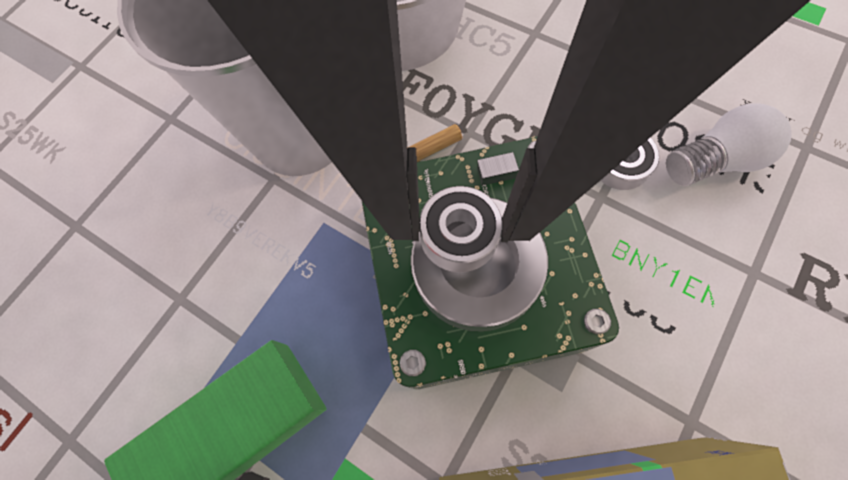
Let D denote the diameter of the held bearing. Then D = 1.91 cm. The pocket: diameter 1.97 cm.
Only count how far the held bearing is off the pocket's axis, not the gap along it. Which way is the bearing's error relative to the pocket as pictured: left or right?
Left
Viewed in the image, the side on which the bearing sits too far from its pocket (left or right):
Left
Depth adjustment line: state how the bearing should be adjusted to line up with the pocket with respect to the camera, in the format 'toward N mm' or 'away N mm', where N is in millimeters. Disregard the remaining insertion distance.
toward 4.3 mm
